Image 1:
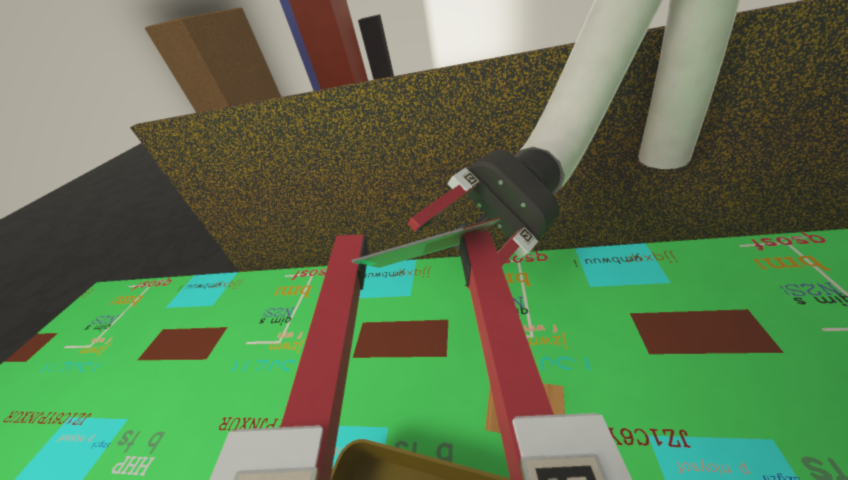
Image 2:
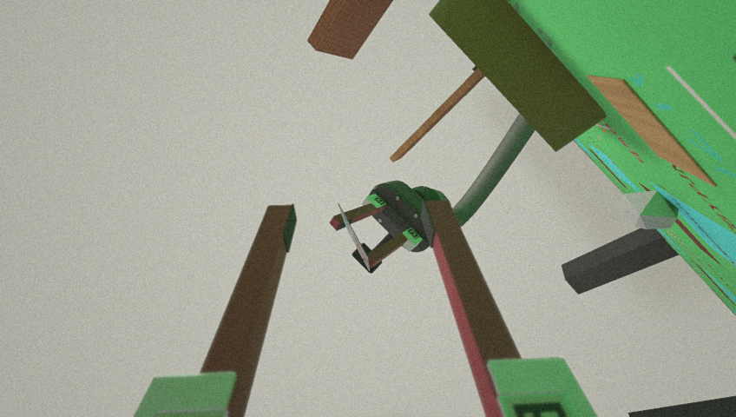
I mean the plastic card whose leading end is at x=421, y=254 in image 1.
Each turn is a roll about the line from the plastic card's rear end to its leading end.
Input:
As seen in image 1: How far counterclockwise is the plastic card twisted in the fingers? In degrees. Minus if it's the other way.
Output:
14.6

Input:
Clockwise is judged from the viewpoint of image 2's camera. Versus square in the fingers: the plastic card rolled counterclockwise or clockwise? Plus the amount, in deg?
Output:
14.6 deg clockwise

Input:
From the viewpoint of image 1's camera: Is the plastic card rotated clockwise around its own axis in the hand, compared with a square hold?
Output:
no

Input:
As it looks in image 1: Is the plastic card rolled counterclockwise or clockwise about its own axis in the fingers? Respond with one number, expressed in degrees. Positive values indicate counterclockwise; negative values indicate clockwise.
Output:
14.6

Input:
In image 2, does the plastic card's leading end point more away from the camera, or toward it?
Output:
toward
